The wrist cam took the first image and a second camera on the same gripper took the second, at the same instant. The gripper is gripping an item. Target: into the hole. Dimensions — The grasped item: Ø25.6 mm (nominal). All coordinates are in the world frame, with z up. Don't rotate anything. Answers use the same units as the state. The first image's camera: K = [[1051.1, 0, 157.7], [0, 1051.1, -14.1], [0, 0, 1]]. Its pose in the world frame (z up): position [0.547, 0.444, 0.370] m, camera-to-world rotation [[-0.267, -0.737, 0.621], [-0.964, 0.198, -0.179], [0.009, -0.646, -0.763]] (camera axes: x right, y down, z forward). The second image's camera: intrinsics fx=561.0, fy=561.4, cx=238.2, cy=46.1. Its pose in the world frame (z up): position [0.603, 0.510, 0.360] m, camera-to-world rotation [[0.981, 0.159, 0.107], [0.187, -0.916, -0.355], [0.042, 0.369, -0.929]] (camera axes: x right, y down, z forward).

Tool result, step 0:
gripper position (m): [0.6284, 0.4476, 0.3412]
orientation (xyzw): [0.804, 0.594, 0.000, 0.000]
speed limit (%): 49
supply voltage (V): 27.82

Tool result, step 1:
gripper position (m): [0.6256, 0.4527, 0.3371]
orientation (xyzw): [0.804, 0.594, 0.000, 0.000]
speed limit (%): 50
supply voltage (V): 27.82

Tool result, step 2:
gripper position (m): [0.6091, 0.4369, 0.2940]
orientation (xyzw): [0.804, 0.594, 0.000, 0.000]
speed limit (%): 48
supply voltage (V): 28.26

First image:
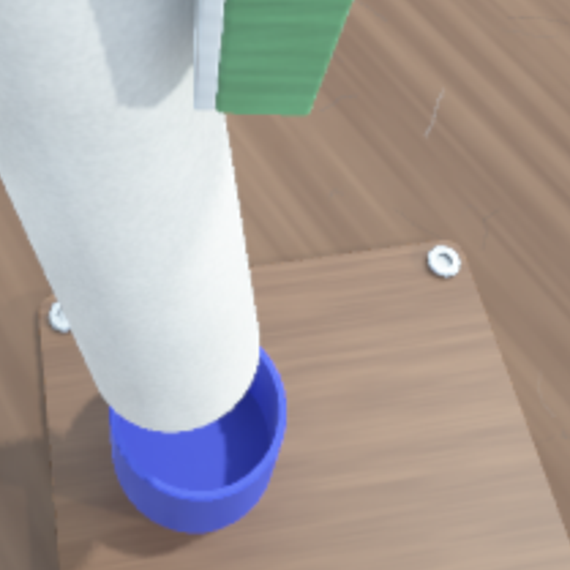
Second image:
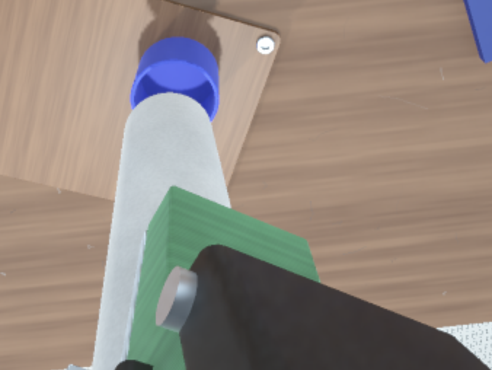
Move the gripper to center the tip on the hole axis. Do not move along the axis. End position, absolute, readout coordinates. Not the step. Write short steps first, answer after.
Now at [0.6091, 0.4369, 0.2940]
Move by [0.0006, -0.0052, 0.0000]
x: 0.6091 + 0.0006 = 0.6097
y: 0.4369 - 0.0052 = 0.4317
z: 0.2940 + 0.0000 = 0.2940
Final answer: [0.6097, 0.4317, 0.2940]
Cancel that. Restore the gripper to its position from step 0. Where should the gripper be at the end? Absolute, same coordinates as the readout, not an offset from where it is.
[0.6284, 0.4476, 0.3412]
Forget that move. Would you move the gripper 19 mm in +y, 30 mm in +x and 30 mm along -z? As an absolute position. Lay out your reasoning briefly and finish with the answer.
Now at [0.6091, 0.4369, 0.2940]
Move by [0.0300, 0.0190, -0.0300]
x: 0.6091 + 0.0300 = 0.6391
y: 0.4369 + 0.0190 = 0.4559
z: 0.2940 - 0.0300 = 0.2640
Final answer: [0.6391, 0.4559, 0.2640]
